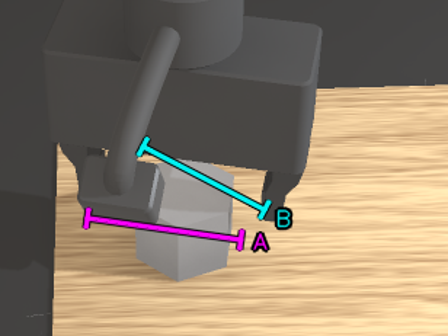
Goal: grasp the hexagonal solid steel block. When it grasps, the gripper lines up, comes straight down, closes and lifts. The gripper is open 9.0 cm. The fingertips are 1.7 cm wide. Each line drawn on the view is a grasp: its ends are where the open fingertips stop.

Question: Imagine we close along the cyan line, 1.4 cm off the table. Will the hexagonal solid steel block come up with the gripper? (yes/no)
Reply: no
